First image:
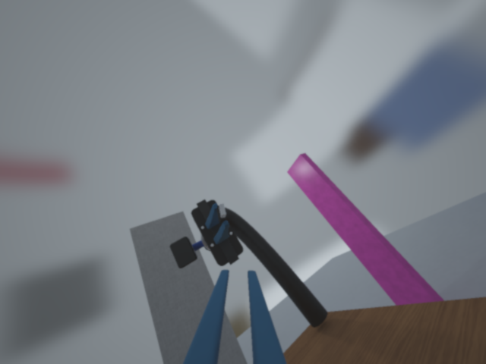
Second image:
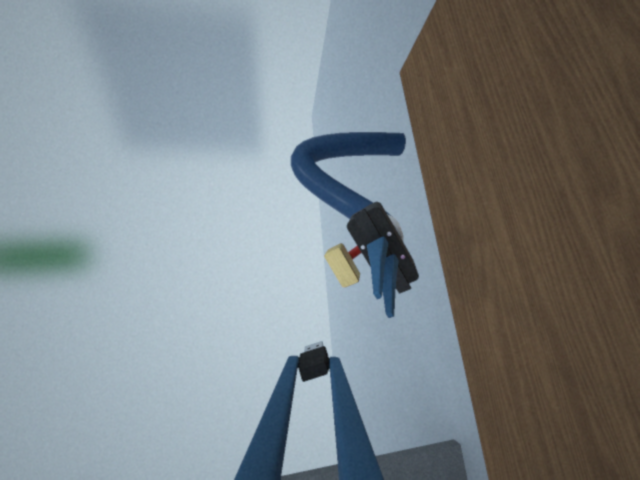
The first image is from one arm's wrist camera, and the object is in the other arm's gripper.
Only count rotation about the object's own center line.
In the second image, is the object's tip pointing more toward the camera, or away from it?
away
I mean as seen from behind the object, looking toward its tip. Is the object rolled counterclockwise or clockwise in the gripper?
counterclockwise
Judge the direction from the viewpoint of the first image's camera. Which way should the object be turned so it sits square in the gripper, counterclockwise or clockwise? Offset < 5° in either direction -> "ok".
counterclockwise
